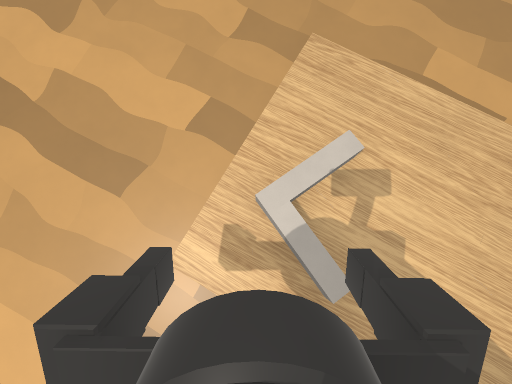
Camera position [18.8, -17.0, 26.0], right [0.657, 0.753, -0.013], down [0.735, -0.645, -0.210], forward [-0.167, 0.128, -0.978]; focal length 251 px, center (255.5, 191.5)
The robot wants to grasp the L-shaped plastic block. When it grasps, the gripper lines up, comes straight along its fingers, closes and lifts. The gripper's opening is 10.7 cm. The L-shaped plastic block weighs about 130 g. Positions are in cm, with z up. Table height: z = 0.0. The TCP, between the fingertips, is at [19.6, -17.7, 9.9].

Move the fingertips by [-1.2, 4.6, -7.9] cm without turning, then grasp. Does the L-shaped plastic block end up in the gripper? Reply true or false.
true
